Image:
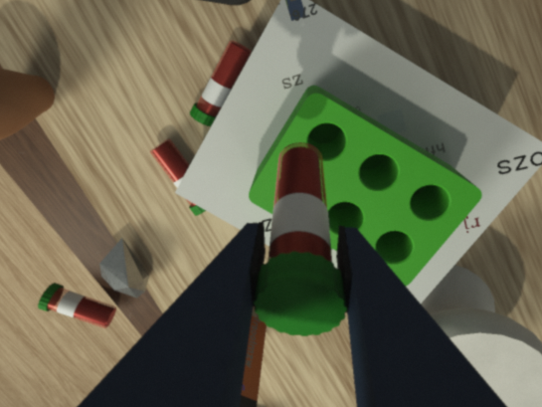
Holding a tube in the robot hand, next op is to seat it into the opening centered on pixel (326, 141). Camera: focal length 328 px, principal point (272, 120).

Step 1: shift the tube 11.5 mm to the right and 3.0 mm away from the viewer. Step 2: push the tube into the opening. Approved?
No. Tilt the tube's rear end 2° to the right and 15° toward the viewer, pivoting on its tip. Then make that move, and slide it straight in.
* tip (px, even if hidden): (300, 159)
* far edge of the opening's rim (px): (328, 159)
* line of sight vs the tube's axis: 35°
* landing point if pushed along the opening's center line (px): (300, 138)
